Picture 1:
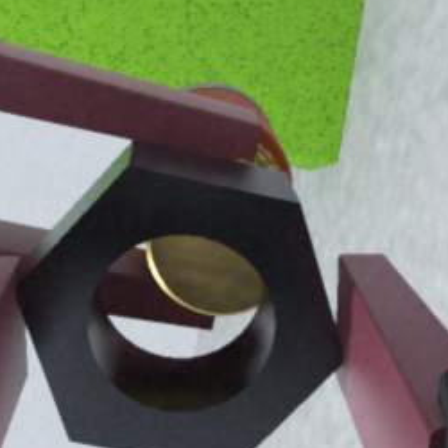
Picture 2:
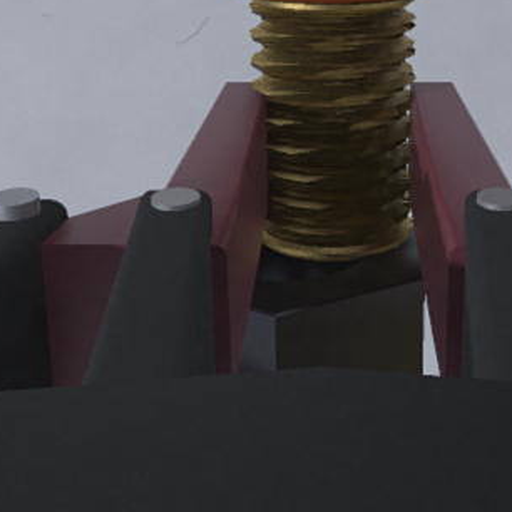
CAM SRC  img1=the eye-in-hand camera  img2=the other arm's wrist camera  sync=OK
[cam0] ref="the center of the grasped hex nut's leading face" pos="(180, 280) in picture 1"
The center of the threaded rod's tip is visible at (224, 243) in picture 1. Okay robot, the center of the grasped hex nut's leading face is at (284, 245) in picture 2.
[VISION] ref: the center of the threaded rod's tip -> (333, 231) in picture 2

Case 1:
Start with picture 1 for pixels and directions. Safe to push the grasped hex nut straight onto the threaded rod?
No. Shift the grasped hex nut 7 mm right and 5 mm to the near side. Then push it straight on.

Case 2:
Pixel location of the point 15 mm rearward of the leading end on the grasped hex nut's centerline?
(181, 312)

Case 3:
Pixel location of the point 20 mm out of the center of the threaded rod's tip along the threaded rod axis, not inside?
(230, 283)

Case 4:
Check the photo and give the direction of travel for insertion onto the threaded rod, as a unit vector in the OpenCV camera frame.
[-0.01, -0.28, 0.96]

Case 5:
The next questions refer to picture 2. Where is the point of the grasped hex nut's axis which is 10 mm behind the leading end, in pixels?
(285, 309)

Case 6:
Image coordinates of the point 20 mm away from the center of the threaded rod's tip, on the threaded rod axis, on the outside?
(333, 354)

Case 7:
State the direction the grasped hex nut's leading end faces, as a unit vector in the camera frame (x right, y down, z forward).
[0.00, -0.97, -0.24]

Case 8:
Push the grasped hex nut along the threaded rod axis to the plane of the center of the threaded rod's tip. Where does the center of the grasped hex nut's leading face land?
(284, 244)

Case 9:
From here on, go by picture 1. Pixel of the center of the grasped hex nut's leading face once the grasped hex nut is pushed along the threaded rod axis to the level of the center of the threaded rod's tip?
(180, 280)
